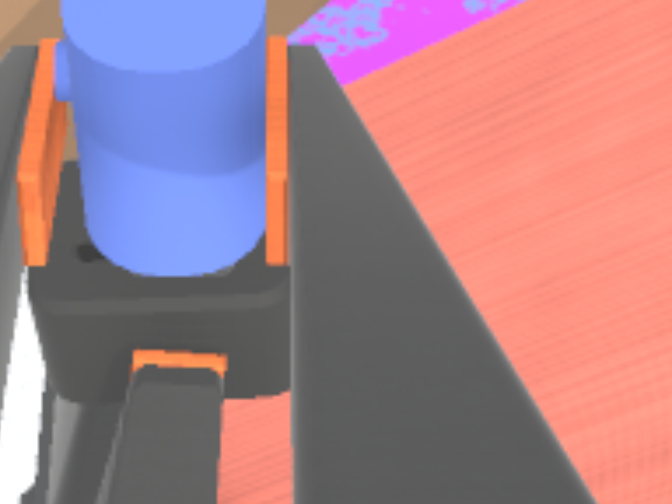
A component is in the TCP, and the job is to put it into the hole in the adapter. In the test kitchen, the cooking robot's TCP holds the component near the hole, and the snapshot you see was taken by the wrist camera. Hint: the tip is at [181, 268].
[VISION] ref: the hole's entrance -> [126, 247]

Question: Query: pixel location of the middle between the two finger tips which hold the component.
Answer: [166, 80]
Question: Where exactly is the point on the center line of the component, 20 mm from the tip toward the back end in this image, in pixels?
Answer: [171, 123]
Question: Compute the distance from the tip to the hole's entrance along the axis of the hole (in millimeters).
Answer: 6.4
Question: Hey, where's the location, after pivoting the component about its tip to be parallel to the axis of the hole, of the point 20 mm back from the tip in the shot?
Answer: [159, 125]
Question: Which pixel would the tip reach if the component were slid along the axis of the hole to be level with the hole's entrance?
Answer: [187, 309]
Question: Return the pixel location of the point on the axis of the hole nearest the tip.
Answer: [119, 206]
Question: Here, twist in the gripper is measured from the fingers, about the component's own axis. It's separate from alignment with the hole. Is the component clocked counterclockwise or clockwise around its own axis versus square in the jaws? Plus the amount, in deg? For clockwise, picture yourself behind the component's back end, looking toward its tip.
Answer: 0°
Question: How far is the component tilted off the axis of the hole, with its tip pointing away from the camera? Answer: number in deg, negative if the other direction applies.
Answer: 0
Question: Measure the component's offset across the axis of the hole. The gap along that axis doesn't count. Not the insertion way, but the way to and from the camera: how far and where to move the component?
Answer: 8.2 mm farther from the camera
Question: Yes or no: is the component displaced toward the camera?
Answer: Yes
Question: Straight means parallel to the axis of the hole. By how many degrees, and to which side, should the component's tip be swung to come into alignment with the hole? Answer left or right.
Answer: 3 degrees, right
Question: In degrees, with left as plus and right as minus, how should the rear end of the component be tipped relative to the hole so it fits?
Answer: +3°
